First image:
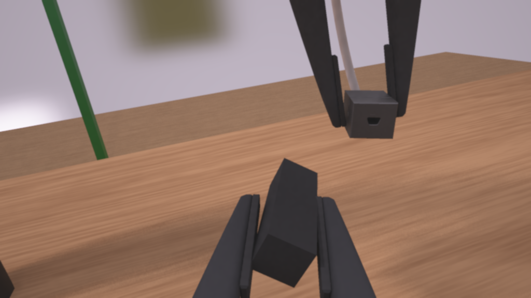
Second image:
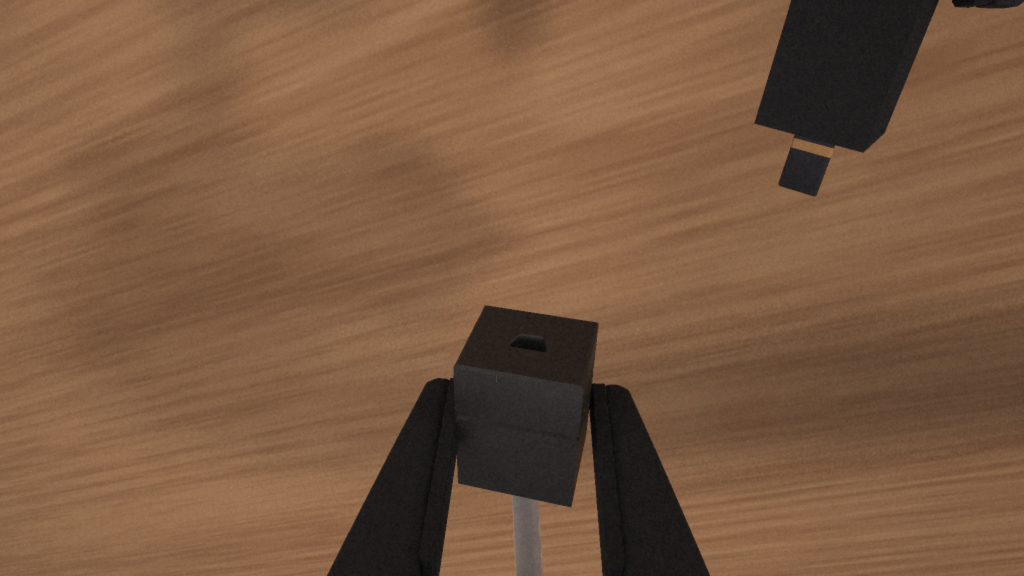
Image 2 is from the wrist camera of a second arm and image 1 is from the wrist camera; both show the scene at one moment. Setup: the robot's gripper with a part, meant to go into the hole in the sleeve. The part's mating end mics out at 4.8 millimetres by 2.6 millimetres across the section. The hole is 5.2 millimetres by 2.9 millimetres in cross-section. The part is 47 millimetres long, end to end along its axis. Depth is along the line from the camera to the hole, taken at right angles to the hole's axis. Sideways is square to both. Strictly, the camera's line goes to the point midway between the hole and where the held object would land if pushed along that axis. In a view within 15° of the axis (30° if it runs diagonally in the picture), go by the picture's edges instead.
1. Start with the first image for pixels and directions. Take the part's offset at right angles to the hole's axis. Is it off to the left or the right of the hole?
left

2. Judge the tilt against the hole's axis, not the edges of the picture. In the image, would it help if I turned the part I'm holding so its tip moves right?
No

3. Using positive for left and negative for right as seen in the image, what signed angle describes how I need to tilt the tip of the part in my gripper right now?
5.0°

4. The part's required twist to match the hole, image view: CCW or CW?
CCW

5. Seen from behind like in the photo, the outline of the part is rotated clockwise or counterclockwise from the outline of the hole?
clockwise
